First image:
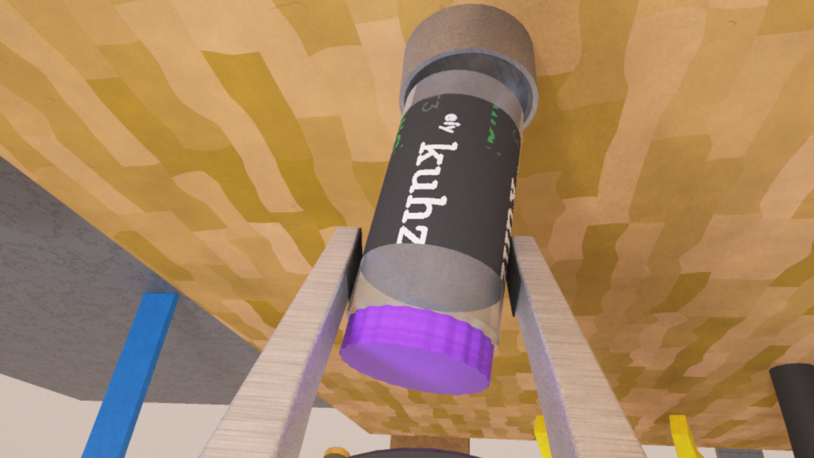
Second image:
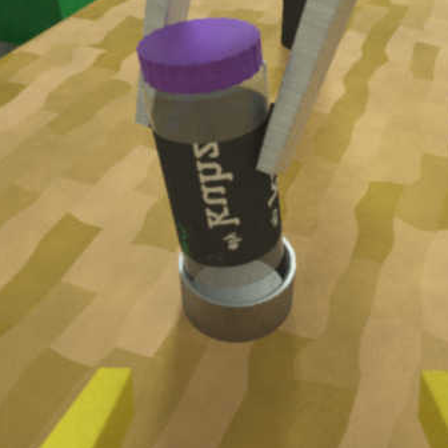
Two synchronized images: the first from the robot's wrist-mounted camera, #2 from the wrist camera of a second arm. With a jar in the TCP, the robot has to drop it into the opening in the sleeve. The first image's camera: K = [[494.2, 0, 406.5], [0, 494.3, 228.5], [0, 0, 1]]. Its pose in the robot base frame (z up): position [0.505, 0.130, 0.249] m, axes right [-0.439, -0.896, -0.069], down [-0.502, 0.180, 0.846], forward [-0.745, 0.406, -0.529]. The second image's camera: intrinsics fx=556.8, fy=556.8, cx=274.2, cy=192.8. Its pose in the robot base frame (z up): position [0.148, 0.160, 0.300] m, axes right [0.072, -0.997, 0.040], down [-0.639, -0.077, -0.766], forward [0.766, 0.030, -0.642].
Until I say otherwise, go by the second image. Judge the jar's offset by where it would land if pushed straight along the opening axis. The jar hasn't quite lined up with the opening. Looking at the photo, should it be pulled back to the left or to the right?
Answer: It should be pulled back to the right.

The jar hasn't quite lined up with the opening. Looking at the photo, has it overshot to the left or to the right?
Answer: It has overshot to the left.

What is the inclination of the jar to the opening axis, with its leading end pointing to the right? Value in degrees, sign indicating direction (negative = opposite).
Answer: 7

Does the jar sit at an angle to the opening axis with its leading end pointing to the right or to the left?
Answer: right

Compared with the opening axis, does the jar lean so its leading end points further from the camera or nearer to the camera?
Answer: nearer

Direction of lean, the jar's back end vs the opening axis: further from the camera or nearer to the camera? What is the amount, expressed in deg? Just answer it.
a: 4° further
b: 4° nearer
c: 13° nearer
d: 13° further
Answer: a
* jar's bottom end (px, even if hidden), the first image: x=463, y=114
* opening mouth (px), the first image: x=467, y=105
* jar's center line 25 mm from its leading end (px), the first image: x=455, y=156
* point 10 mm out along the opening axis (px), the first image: x=467, y=121
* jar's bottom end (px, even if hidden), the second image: x=234, y=254
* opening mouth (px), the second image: x=237, y=260
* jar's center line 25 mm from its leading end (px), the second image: x=228, y=217
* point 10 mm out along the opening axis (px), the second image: x=237, y=247
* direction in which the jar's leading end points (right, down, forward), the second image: [0.08, 0.80, 0.59]
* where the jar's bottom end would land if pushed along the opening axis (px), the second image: x=234, y=260
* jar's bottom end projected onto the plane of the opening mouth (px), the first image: x=463, y=106
